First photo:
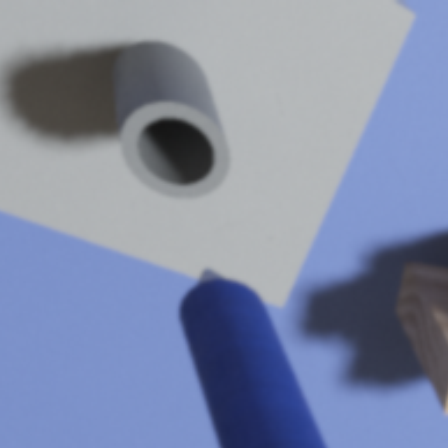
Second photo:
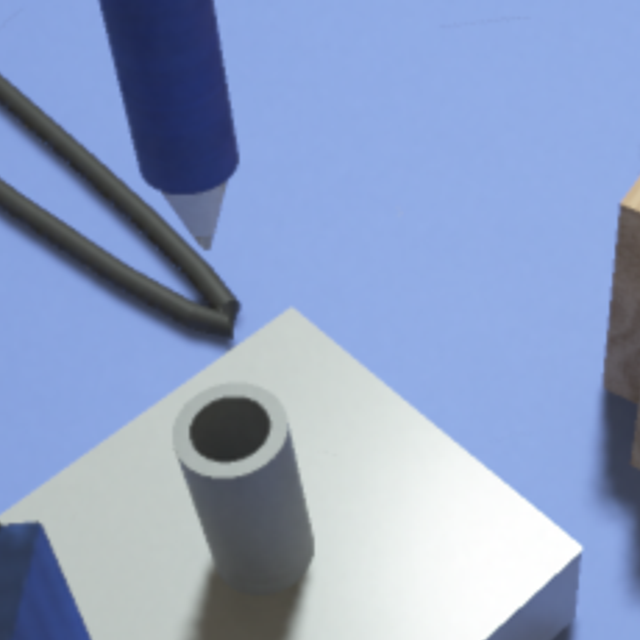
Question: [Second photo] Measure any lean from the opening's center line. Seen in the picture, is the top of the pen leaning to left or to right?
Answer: right

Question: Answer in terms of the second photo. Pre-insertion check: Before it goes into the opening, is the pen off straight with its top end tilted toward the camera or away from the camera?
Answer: Its top end is tilted 2.6° away from the camera.

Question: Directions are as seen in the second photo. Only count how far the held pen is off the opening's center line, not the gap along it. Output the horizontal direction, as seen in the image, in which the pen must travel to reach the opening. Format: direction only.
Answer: left

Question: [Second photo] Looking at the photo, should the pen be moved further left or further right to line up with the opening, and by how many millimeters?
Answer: Further left, 3.1 mm

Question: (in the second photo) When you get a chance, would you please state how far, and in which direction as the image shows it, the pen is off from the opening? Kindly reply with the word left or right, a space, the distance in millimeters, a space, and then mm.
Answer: right 3.1 mm

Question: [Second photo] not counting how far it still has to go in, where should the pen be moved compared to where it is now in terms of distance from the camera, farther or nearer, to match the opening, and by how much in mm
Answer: farther, 1.4 mm

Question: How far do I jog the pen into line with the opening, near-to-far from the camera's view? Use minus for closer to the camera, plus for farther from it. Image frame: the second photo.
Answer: +1.4 mm
